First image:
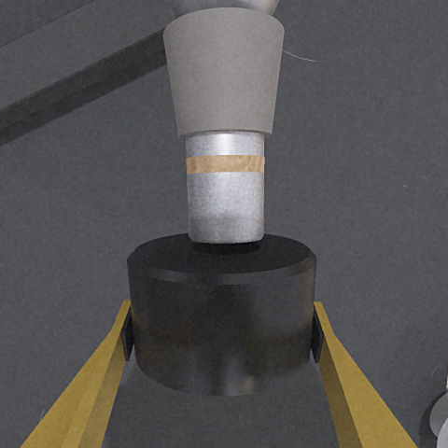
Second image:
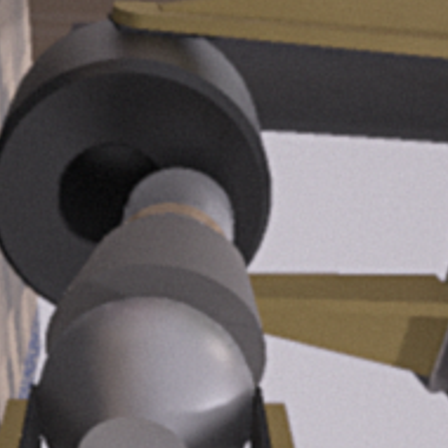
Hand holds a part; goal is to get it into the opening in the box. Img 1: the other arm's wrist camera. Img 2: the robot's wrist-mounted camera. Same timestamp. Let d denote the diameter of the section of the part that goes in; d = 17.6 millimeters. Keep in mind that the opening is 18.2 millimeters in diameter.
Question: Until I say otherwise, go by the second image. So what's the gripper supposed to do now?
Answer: Swing the part's back end 6 deg right, pivoting on its tip. Move the part 11.1 mm left and 1.4 mm closer to the camera. Then guide it straight in.
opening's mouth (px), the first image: (226, 245)
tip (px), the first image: (226, 238)
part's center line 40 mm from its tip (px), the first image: (223, 52)
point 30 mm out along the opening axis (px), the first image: (225, 125)
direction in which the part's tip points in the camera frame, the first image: [0.02, 0.97, 0.22]
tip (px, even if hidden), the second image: (179, 217)
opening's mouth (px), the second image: (112, 198)
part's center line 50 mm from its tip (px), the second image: (148, 384)
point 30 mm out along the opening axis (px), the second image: (104, 281)
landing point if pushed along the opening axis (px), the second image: (178, 207)
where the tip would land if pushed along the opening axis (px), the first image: (226, 256)
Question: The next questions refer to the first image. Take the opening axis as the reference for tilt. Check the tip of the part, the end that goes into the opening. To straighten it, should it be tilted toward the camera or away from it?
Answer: Away from it
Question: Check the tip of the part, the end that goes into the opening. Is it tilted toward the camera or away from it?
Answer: Toward the camera
